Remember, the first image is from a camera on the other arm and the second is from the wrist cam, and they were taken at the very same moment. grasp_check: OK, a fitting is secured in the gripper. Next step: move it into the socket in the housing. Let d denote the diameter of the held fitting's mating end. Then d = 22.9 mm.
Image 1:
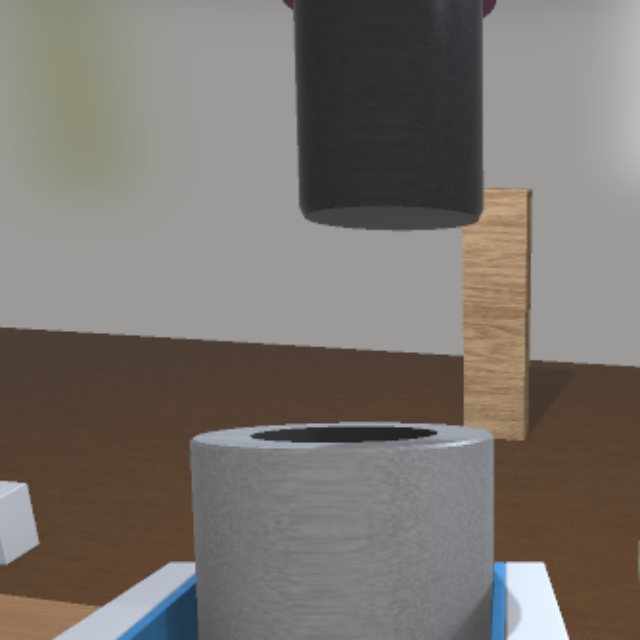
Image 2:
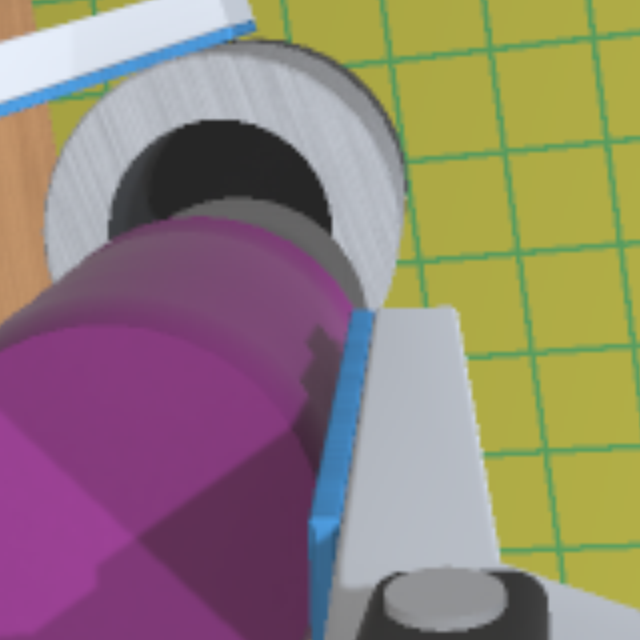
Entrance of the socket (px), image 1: [345, 433]
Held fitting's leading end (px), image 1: [392, 219]
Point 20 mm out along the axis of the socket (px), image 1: [341, 272]
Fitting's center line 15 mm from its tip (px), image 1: [390, 95]
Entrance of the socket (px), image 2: [220, 231]
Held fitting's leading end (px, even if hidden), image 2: [241, 323]
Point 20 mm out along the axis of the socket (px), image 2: [194, 260]
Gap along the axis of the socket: 26.8 mm
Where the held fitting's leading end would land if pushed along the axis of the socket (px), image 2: [270, 274]
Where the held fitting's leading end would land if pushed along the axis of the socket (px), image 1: [396, 431]

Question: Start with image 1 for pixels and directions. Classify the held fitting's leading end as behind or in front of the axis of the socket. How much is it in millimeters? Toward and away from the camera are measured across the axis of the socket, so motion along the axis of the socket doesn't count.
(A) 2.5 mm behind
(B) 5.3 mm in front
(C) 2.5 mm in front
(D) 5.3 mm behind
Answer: A

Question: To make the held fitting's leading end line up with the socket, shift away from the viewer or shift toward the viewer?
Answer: Toward

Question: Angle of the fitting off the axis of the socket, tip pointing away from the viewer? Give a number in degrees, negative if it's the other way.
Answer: 0

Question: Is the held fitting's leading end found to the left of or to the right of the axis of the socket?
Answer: Right

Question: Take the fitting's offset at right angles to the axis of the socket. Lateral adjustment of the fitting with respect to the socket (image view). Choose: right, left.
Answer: Left

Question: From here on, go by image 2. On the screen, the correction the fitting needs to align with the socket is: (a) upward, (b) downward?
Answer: (a) upward

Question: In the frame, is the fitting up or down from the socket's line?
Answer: It's down from the line in the frame.
